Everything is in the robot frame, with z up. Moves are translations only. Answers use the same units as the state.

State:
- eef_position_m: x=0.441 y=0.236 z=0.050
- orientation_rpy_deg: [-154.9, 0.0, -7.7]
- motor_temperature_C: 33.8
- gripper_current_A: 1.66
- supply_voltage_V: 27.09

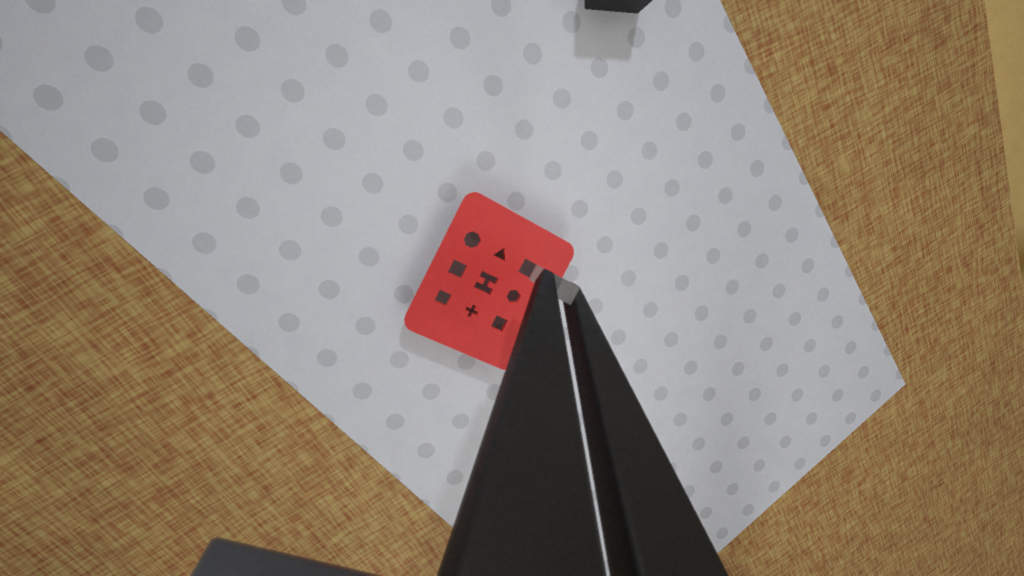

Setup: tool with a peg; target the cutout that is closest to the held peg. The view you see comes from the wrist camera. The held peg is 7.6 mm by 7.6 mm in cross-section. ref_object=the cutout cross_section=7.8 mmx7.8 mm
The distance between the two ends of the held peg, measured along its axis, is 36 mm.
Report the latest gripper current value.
1.66 A
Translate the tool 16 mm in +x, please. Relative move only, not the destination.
x=0.016 y=0.000 z=0.000
